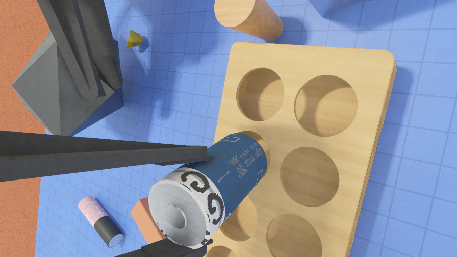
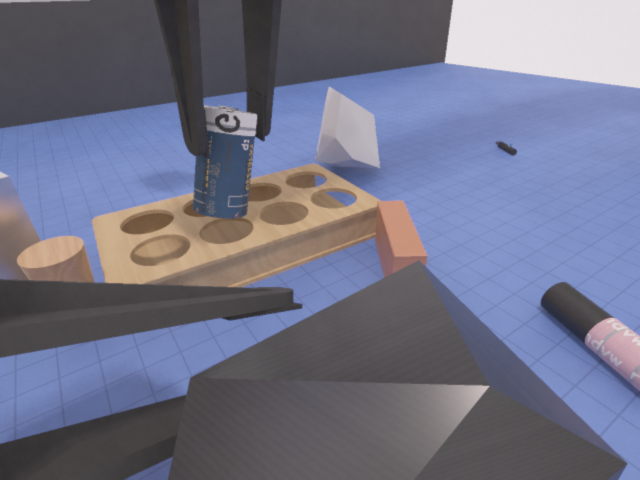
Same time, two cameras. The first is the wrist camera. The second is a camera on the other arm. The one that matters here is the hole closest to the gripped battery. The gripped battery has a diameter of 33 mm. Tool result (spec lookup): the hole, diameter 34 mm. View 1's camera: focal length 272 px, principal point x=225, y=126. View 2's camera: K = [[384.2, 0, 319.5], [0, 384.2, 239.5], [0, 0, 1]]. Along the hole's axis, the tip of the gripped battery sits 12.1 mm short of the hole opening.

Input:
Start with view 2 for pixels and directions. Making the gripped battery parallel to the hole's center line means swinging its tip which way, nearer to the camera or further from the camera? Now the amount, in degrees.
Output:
further, 11 degrees

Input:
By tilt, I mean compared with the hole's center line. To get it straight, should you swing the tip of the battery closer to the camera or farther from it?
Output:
farther

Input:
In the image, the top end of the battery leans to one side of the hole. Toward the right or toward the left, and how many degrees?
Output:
Toward the right, 14°

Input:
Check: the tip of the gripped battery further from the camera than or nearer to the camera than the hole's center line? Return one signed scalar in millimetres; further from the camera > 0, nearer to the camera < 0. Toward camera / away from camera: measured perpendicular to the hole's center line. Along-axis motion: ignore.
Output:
3.1

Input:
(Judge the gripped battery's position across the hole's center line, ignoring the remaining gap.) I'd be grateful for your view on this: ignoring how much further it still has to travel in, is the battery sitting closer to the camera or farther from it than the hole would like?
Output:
farther
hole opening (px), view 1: x=246, y=156
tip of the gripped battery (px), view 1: x=241, y=158
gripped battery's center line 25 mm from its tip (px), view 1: x=220, y=177
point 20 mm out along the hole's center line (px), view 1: x=229, y=159
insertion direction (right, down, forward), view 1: [0.56, 0.00, 0.83]
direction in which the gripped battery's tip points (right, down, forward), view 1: [0.50, -0.30, 0.82]
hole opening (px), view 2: x=226, y=229
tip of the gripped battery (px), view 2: x=220, y=211
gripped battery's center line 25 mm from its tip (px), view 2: x=223, y=171
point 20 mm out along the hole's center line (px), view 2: x=221, y=201
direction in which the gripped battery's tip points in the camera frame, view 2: [-0.16, 0.94, 0.31]
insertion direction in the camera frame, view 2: [0.03, 0.85, 0.53]
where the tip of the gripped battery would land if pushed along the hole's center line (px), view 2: x=223, y=227
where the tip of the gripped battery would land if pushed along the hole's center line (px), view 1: x=251, y=156
